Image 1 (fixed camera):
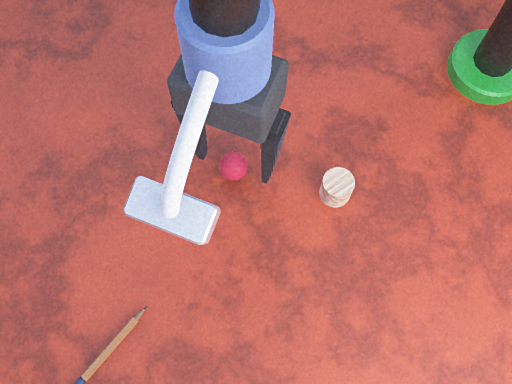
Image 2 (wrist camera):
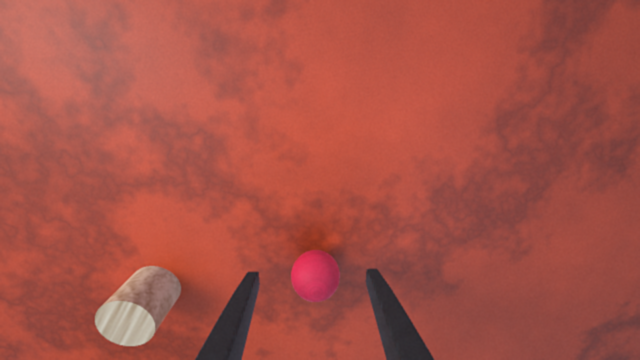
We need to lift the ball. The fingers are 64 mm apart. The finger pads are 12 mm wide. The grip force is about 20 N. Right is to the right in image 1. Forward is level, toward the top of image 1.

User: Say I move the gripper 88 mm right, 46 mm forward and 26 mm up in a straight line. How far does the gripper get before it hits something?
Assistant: All the way
